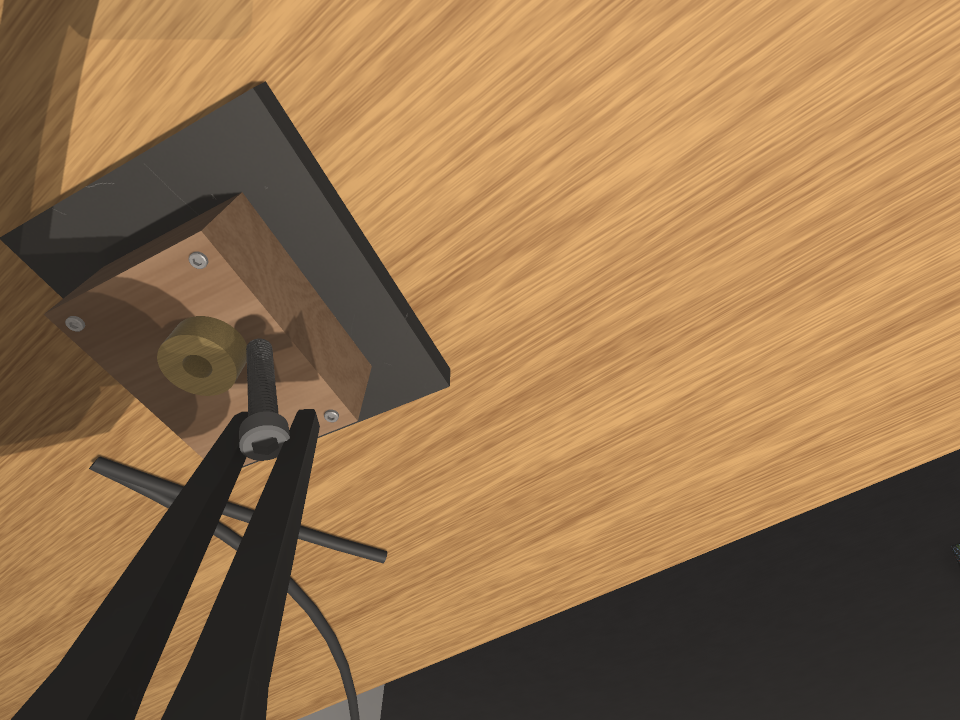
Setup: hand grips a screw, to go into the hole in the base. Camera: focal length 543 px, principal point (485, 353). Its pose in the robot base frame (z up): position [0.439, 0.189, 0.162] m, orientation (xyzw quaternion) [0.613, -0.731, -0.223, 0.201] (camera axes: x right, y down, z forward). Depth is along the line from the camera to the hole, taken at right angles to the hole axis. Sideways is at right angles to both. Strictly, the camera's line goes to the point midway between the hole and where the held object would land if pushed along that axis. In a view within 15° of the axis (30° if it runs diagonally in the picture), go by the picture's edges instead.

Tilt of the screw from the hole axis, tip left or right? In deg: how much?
left, 16°
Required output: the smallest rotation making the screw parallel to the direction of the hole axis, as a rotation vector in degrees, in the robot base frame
[-19, 5, 0]
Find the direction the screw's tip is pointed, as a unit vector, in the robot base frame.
[0.08, 0.32, -0.94]
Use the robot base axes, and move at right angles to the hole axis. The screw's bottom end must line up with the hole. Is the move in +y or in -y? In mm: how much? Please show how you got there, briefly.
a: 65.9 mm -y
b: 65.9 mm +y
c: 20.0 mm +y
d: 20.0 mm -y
Move right ≈ -9.9 mm, along [-0.74, -0.67, 0.00]
Move away from the camera ≈ 18.1 mm, along [-0.67, 0.74, 0.00]
y: -9.9 × -0.67 + 18.1 × 0.74 = 20.0 mm
So: c
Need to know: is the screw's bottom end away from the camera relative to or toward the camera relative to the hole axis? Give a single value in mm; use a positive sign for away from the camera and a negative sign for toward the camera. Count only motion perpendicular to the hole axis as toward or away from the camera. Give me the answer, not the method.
-18.1
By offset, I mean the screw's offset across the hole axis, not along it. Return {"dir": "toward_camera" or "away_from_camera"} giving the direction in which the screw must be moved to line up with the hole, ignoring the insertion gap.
{"dir": "away_from_camera"}
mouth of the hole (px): (197, 366)
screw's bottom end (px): (259, 348)
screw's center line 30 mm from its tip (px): (264, 429)
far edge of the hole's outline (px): (191, 375)
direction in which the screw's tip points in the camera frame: [-0.35, -0.56, 0.75]
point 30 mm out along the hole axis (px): (138, 450)
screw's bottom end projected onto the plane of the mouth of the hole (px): (264, 339)
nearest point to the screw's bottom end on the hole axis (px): (191, 375)
